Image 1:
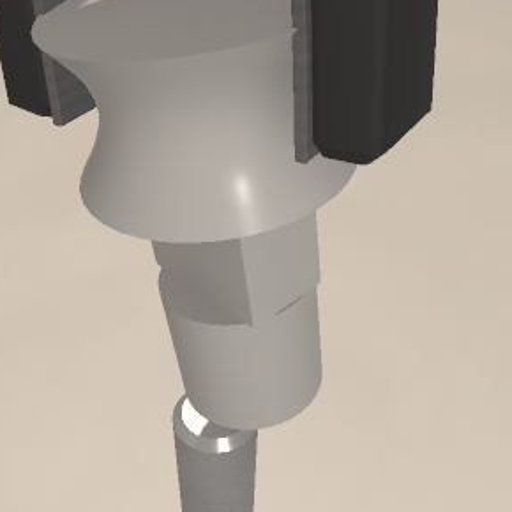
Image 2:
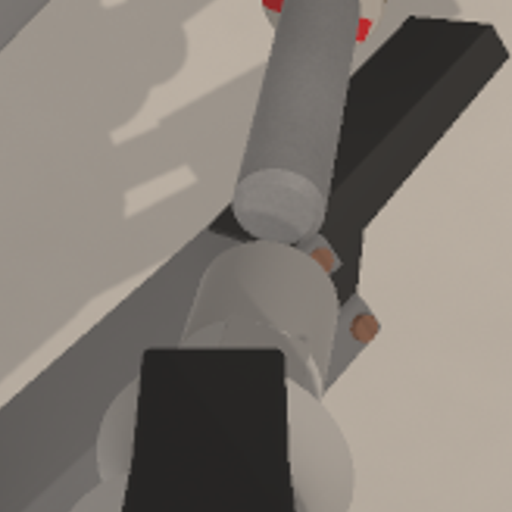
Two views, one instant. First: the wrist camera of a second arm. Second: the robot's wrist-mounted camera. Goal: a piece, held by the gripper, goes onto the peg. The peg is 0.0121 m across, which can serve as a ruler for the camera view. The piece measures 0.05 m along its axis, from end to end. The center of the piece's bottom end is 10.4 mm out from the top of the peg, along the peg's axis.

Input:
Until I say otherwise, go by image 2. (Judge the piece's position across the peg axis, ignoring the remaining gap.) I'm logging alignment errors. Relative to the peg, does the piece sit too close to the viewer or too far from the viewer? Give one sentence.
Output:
It sits too far from the viewer.
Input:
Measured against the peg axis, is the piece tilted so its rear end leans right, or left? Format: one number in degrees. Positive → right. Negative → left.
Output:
-2
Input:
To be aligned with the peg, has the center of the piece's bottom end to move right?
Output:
No
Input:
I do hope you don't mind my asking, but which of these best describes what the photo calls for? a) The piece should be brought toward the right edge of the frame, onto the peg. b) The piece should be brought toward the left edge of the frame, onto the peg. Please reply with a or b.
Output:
b
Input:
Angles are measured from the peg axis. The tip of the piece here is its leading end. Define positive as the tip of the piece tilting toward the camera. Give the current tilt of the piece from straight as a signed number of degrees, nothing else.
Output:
-8
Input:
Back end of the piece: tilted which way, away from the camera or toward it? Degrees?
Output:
Toward the camera, 8°
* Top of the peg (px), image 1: (215, 411)
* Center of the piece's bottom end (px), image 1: (253, 377)
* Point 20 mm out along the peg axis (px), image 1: (212, 311)
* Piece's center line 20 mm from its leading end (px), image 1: (233, 254)
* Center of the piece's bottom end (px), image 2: (268, 301)
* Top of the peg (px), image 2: (277, 213)
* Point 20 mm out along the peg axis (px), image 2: (254, 318)
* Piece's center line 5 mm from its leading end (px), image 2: (262, 323)
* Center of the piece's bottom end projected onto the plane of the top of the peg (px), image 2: (279, 248)
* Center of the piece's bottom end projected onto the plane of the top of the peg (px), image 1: (251, 425)
